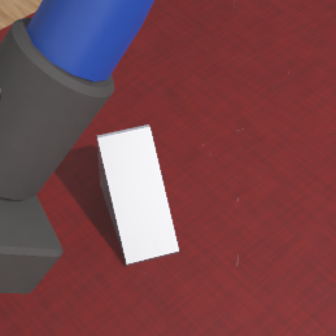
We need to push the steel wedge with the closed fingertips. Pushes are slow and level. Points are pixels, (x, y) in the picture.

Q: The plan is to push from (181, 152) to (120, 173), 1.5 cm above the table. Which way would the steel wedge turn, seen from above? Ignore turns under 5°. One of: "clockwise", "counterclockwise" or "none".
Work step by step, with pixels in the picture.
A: In the picture, it goes mostly left.
The center of mass is at (133, 190).
The push's line passes above the center of mass.
Pushing left, above the center of mass, turns it counterclockwise.
Answer: counterclockwise
